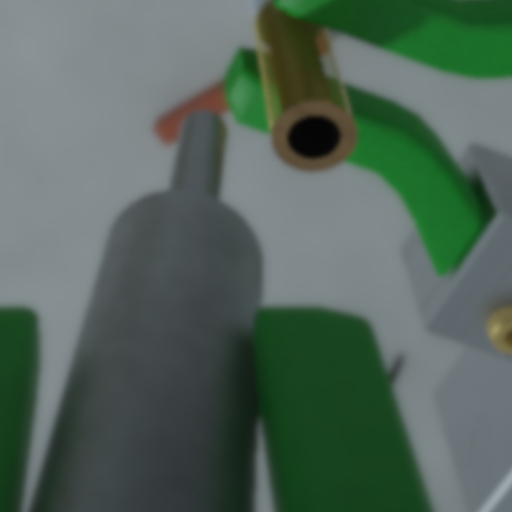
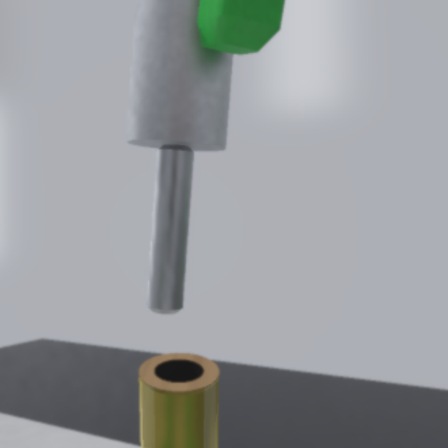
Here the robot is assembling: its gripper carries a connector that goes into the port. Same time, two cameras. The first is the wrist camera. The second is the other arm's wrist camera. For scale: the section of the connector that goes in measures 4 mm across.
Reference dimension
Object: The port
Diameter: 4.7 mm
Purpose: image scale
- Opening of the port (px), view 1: (313, 136)
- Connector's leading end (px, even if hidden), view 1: (204, 127)
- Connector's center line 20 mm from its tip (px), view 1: (180, 279)
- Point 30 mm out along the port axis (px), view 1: (385, 454)
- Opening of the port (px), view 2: (179, 370)
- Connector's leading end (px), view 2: (164, 311)
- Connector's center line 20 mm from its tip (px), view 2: (177, 127)
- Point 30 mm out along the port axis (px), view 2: (177, 26)
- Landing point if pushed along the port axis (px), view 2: (164, 328)
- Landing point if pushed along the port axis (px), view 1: (203, 113)
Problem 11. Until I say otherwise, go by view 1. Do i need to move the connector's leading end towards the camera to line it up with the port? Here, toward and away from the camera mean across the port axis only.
No
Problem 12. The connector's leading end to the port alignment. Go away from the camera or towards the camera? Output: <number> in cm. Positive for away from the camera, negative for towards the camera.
0.38
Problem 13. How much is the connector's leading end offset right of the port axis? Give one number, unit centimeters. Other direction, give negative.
-0.91
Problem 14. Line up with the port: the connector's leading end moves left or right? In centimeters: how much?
0.91 cm right
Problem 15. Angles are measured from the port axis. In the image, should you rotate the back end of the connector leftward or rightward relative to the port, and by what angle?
Rightward, 5°
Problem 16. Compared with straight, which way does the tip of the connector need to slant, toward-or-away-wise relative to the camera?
Toward the camera
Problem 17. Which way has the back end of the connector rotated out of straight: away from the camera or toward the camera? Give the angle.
Toward the camera, 9°
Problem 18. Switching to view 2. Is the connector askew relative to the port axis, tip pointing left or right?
Left
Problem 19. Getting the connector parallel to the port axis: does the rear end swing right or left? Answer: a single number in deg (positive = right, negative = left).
-4
